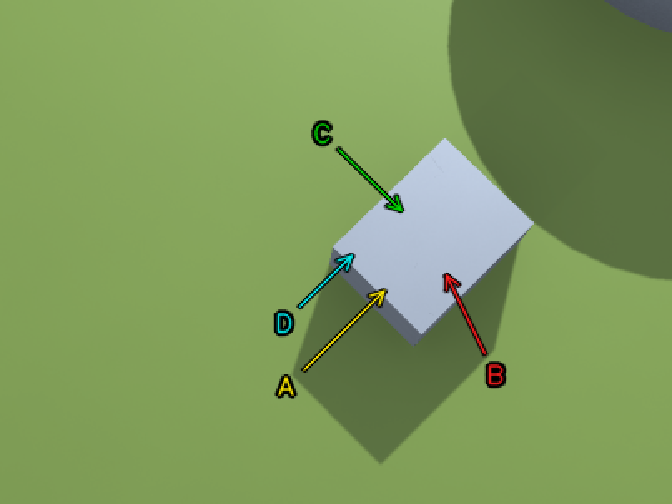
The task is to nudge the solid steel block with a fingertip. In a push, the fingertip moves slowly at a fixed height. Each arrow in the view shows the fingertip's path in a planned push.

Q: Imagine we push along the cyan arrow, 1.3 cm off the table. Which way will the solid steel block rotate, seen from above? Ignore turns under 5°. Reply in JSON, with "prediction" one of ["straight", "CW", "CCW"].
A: {"prediction": "CW"}
